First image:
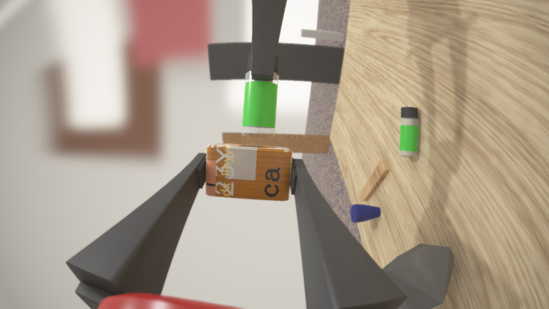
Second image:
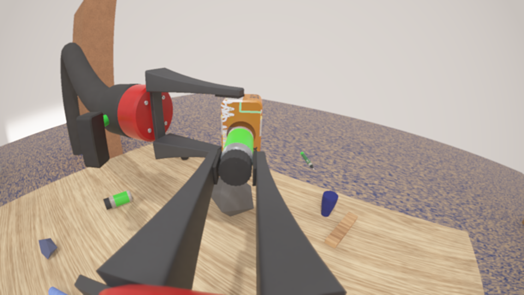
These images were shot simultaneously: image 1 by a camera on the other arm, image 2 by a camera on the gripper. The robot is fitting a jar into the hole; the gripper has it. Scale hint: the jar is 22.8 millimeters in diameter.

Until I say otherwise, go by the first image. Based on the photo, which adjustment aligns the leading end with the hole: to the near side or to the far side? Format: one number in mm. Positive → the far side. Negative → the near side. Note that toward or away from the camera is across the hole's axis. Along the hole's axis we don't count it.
0
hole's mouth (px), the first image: [257, 146]
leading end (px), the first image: [257, 136]
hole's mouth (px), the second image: [241, 135]
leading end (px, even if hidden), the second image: [240, 137]
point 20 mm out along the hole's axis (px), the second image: [239, 144]
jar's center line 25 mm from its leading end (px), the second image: [238, 150]
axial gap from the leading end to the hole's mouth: 7 mm
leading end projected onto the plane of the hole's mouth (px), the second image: [241, 135]
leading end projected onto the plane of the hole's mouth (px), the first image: [257, 146]
